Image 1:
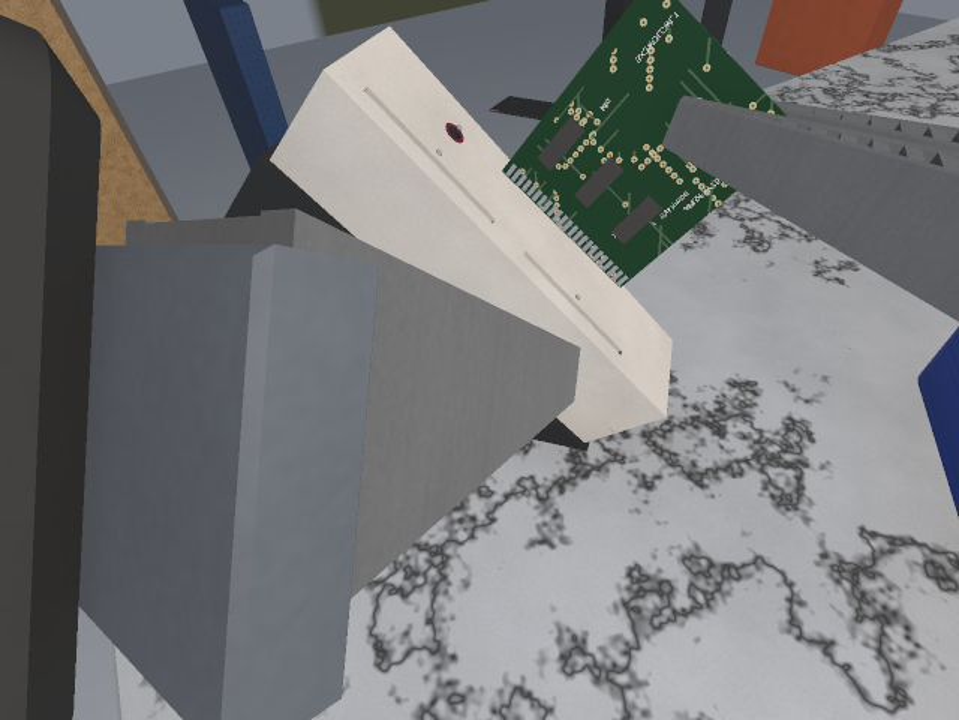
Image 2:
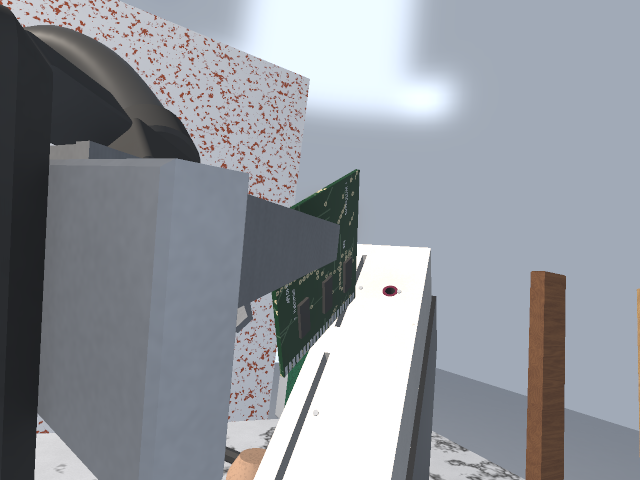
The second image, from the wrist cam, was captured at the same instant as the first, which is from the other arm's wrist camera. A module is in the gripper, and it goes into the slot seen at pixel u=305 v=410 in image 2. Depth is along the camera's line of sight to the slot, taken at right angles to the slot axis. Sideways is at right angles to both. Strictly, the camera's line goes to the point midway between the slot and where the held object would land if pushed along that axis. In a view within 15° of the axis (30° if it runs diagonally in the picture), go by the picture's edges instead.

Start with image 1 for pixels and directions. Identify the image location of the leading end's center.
(562, 229)
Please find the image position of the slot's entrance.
(575, 305)
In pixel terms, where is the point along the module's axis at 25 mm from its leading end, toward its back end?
(627, 161)
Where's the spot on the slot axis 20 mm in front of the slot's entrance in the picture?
(628, 275)
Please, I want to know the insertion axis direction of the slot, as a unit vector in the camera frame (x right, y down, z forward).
[-0.65, 0.36, 0.68]
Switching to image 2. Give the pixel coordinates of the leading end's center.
(322, 332)
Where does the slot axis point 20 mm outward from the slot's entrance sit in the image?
(291, 375)
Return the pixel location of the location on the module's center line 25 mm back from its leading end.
(321, 275)
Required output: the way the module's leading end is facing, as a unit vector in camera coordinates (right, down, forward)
[0.02, 0.87, 0.49]
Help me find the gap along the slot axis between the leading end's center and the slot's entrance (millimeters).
13.7
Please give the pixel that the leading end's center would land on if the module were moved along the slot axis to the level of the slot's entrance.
(329, 355)
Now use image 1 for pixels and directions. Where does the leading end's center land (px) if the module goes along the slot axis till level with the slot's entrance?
(528, 253)
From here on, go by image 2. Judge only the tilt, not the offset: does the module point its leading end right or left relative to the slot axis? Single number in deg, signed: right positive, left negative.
-11
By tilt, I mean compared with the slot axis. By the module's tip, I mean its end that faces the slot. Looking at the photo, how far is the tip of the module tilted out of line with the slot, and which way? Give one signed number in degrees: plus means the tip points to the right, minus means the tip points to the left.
-11°
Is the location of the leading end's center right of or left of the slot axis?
right
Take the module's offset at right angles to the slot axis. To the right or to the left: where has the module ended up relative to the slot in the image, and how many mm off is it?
To the right, 14.3 mm
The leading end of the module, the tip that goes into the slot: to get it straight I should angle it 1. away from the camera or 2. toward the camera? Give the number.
1
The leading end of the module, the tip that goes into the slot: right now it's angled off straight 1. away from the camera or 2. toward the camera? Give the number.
2
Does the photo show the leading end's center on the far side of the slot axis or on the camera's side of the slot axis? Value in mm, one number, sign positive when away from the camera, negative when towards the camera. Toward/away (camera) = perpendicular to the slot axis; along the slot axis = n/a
17.8
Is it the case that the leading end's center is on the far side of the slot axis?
yes
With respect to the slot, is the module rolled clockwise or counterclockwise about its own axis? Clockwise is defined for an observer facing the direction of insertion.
clockwise
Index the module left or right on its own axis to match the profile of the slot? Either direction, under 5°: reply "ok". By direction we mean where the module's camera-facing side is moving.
right
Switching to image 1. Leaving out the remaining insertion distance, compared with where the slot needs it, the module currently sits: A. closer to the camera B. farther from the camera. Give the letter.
A
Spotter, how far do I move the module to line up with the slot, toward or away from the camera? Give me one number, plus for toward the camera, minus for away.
-8.0 mm
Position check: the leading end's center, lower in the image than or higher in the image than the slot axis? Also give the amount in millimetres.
21.4 mm higher
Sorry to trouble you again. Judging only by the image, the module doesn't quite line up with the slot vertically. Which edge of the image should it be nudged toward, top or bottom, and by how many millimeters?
Bottom, 21.4 mm
